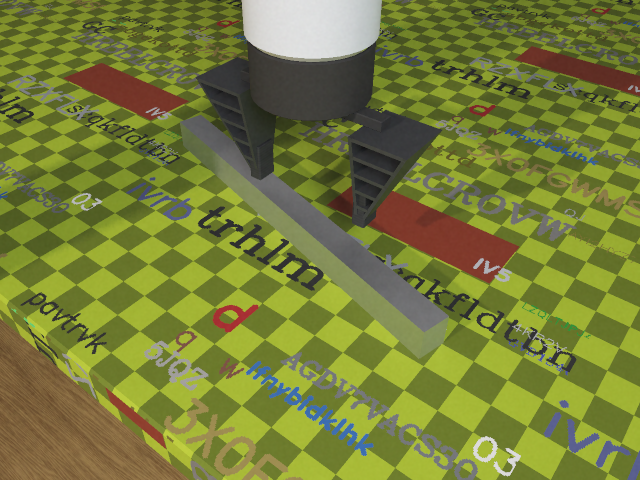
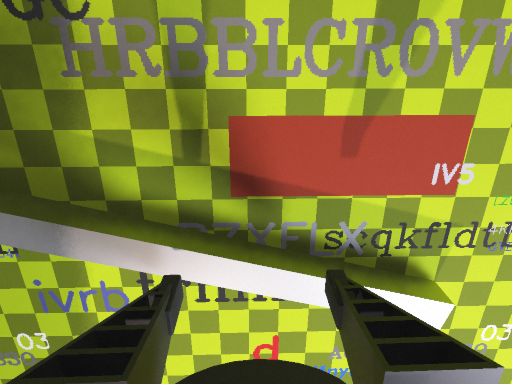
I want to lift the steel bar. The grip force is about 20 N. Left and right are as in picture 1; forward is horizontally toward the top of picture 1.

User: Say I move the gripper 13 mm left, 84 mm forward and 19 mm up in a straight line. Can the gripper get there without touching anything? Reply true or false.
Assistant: true
